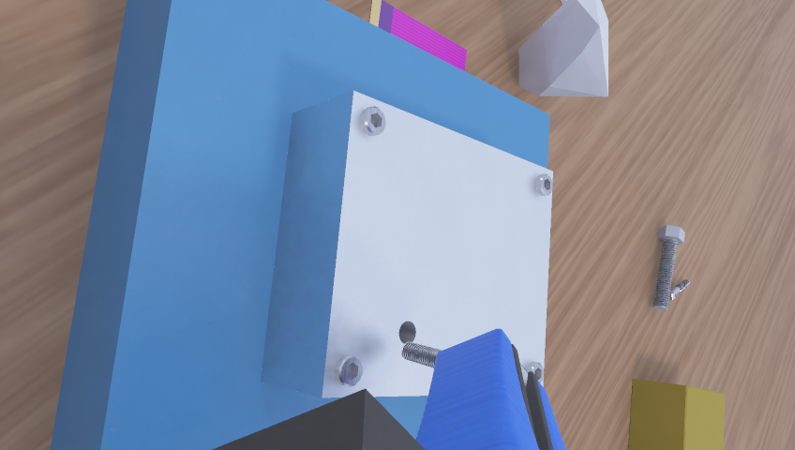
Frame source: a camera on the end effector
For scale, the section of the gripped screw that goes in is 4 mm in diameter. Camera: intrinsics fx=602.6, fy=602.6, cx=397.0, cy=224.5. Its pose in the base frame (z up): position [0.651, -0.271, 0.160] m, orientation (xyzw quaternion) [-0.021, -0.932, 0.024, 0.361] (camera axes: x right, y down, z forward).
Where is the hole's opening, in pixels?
(407, 332)
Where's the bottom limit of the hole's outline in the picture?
(406, 344)
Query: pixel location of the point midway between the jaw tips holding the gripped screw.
(492, 371)
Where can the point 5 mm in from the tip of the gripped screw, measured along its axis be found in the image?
(424, 355)
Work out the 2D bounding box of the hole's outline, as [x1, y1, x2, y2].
[398, 321, 416, 344]
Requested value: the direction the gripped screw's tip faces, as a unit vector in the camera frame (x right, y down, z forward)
[-0.67, -0.04, 0.74]
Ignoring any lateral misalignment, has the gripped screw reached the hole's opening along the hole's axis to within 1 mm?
no
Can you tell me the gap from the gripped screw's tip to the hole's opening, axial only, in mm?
5.4 mm
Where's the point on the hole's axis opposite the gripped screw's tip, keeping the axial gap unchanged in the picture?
(424, 334)
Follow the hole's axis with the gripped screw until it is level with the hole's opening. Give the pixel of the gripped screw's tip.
(391, 348)
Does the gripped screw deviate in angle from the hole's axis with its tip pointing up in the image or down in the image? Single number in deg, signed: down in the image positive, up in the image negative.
-6
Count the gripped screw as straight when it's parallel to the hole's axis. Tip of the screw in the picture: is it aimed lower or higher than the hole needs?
higher
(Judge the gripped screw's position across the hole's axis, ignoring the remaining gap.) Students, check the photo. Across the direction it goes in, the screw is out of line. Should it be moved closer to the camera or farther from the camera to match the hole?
Farther
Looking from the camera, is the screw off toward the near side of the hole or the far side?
Near side
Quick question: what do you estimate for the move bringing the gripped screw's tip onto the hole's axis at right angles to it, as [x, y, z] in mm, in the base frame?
[-5.2, -2.6, 0.0]
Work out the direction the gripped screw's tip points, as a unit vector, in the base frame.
[-0.01, -0.10, -0.99]
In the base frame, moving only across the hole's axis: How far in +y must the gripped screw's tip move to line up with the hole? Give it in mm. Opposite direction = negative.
-2.6
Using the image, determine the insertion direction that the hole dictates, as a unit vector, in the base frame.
[0.00, 0.00, -1.00]
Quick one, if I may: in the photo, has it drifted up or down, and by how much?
Down, 3.8 mm
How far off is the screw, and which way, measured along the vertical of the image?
3.8 mm toward the bottom
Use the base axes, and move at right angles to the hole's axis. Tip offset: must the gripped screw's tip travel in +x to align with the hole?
no
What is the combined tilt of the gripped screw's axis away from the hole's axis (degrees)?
6 degrees
